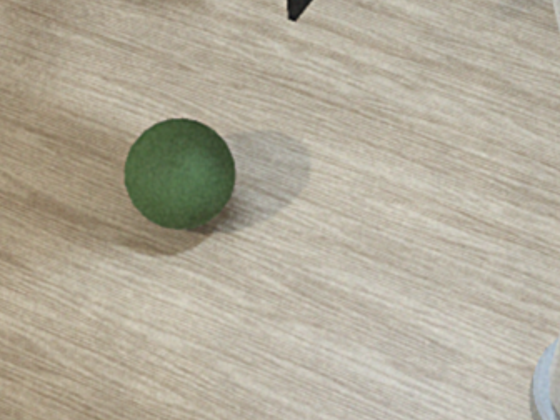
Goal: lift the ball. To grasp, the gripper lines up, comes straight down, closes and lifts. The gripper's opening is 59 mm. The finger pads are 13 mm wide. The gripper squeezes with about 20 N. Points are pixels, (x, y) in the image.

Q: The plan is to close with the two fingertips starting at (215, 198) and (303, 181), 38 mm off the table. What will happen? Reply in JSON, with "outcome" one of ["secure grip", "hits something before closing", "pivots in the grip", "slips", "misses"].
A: {"outcome": "hits something before closing"}
